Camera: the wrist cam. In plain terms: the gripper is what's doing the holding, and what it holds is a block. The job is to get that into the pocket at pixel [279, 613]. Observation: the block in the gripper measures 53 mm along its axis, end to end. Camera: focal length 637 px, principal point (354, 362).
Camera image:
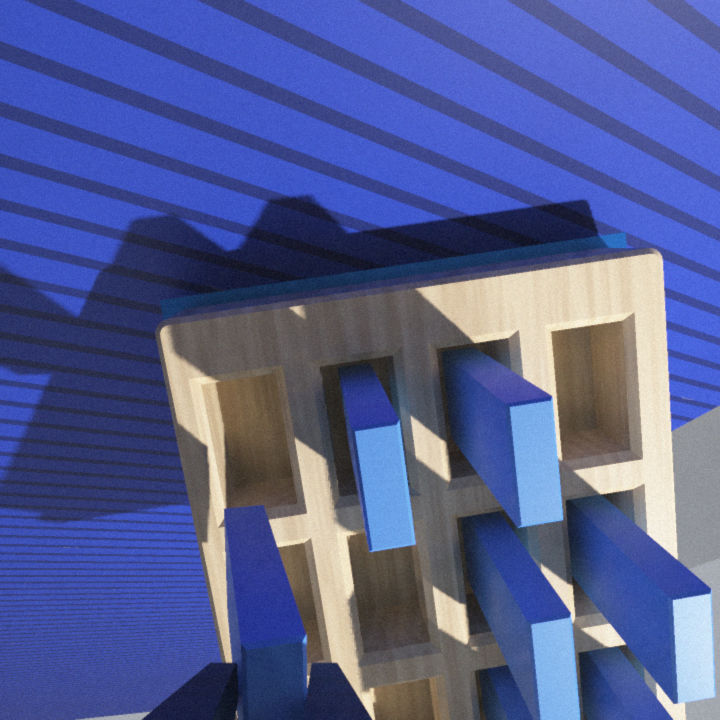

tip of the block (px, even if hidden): (245, 558)
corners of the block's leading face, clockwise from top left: (226, 510), (260, 507), (263, 605), (230, 609)
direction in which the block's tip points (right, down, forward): [-0.24, -0.09, 0.97]

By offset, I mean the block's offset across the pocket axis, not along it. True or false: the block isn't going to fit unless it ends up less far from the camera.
False

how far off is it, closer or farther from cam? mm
closer, 18 mm

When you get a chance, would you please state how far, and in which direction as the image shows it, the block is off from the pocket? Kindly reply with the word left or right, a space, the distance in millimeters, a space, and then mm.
left 9 mm
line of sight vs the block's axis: 22°
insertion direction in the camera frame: [-0.07, -0.18, 0.98]
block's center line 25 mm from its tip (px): (256, 617)
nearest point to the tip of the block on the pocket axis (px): (276, 643)
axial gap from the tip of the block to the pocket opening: 11 mm
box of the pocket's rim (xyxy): [232, 546, 324, 677]
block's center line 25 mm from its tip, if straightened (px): (229, 632)

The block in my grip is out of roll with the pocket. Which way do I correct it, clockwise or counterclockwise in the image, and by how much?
Counterclockwise, by 8°.

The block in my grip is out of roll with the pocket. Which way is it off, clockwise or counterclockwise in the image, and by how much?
Clockwise, by 8°.

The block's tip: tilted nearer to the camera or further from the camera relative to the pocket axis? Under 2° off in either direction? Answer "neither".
further

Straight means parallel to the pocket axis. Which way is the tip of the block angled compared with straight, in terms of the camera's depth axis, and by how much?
Away from the camera, 6°
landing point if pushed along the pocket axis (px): (250, 533)
